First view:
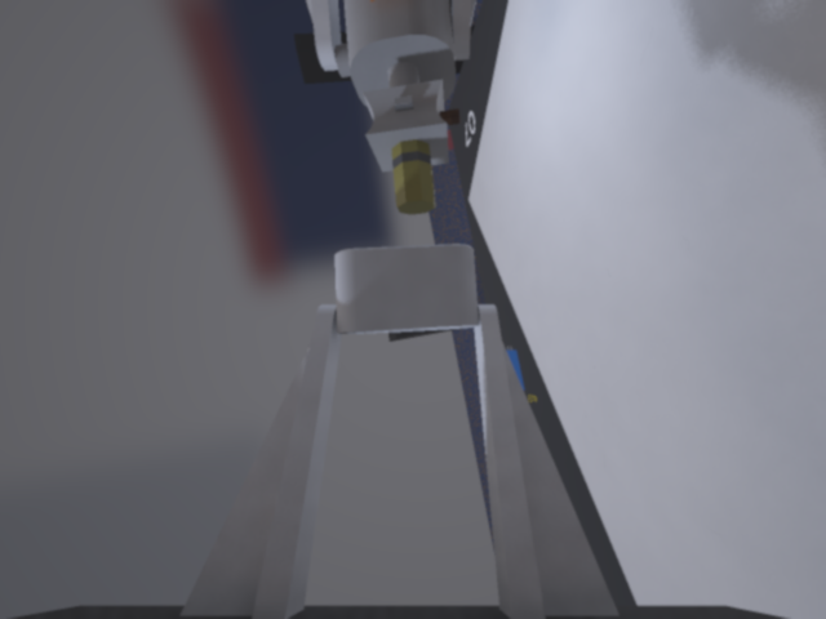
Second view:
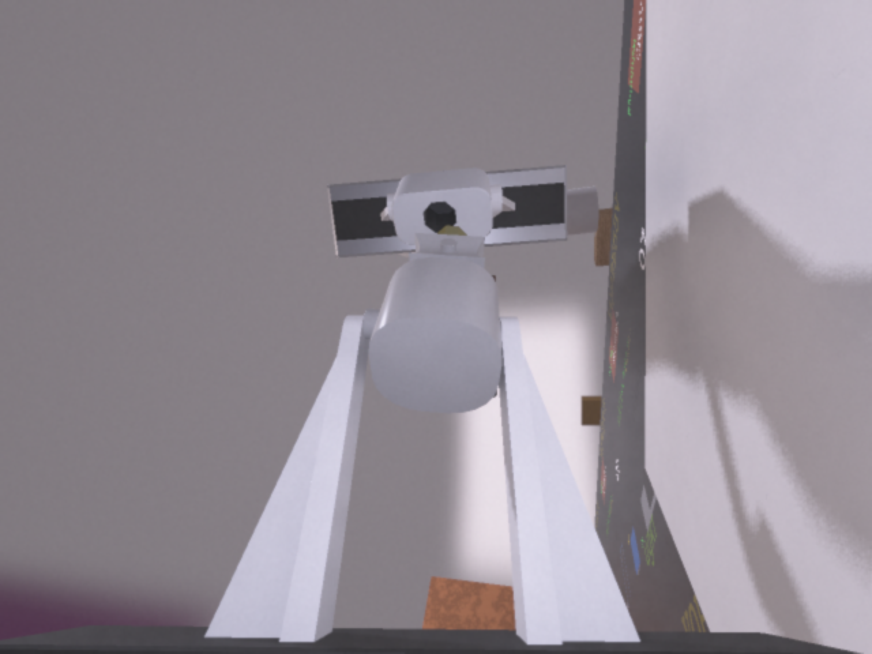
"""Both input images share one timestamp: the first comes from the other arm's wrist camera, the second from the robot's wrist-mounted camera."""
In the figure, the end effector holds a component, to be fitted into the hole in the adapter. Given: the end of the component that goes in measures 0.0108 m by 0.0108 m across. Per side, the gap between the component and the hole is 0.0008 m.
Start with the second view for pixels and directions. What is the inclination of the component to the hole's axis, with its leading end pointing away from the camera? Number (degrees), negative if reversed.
-0.4

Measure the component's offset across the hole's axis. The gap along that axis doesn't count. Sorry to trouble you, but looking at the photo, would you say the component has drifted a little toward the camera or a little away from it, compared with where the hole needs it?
away

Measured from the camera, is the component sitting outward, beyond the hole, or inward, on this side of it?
Outward

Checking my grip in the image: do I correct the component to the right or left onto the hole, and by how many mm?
Left, 5.2 mm

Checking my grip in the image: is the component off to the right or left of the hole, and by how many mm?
Right, 5.2 mm

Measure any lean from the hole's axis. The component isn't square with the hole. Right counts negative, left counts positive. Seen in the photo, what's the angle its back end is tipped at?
2.0°

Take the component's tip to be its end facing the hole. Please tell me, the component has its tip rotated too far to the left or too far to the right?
Too far to the right.
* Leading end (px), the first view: [416, 208]
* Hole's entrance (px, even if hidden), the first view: [401, 255]
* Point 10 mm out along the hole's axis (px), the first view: [400, 222]
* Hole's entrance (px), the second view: [439, 217]
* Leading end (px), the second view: [452, 239]
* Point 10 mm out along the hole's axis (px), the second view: [438, 229]
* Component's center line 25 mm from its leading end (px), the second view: [447, 278]
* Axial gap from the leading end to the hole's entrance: 1.31 cm
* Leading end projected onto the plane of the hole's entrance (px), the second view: [453, 222]
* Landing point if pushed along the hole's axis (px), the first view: [418, 252]

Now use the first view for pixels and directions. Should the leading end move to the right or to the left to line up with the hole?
Left

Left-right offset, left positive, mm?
-4.8 mm
